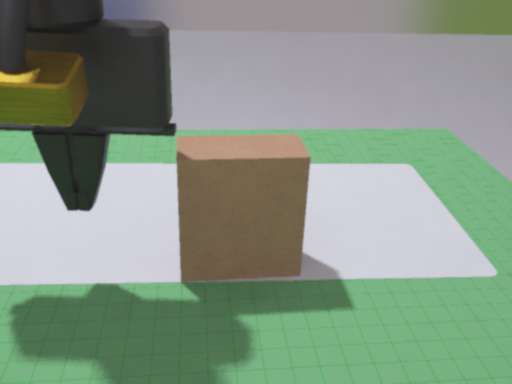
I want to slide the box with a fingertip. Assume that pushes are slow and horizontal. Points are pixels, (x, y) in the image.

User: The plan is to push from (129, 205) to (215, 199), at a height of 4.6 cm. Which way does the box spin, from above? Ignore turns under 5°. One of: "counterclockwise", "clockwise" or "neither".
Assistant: clockwise
